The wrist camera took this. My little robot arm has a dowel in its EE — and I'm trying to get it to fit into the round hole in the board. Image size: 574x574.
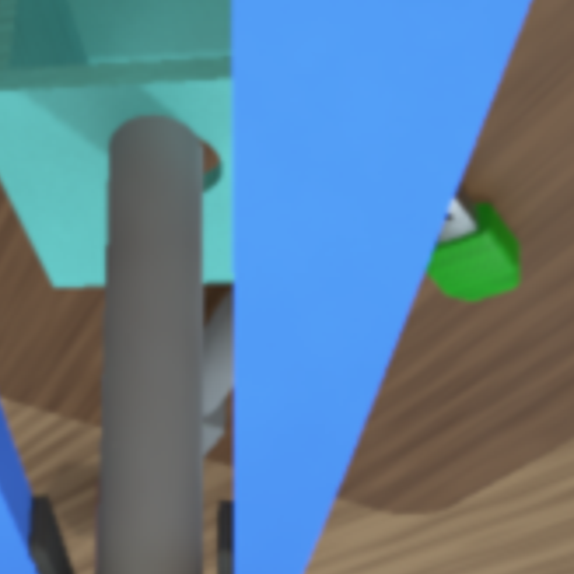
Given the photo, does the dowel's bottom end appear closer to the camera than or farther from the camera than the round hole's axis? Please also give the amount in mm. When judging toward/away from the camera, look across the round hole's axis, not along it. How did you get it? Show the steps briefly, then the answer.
Leading end at x=155, y=152, round hole at x=175, y=164
Gap along the axis ≈ 0.8 mm
Pushed straight in, it lands at x=156, y=147
Its miss has a component of 14.8 px closer to the camera
Scale that way ≈ 4.95 px/mm
Offset = 14.8 / 4.95 = 3.0 mm
=> closer, 3.0 mm
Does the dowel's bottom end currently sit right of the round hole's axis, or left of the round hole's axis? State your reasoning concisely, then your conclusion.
Leading end at x=155, y=152, round hole at x=175, y=164
Gap along the axis ≈ 0.8 mm
Pushed straight in, it lands at x=156, y=147
Its miss has a component of 20.9 px left
Scale that way ≈ 7.17 px/mm
Offset = 20.9 / 7.17 = 2.9 mm
=> left
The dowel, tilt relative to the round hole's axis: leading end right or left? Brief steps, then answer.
Leading end at x=155, y=152
50 mm back along its center line: x=151, y=470
If it were straight, that would be at x=125, y=484
The difference has a component of 24.8 px right
At about 7.84 px/mm, that's 24.8 / 7.84 = 3.2 mm
Its rear end leans asin(3.2 / 50) = 4° that way, so its leading end points left
=> left
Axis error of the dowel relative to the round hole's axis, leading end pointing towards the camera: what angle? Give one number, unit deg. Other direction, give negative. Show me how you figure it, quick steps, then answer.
Leading end at x=155, y=152
50 mm back along its center line: x=151, y=470
If it were straight, that would be at x=125, y=484
The difference has a component of 14.3 px closer to the camera
At about 3.38 px/mm, that's 14.3 / 3.38 = 4.2 mm
Its rear end leans asin(4.2 / 50) = 5° that way, so its leading end points farther from the camera
=> -5
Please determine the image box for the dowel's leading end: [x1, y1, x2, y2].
[108, 114, 202, 187]
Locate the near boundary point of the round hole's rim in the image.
x=179, y=131
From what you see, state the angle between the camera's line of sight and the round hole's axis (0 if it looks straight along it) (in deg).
52°
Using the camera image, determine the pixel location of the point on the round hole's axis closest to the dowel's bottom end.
x=175, y=170
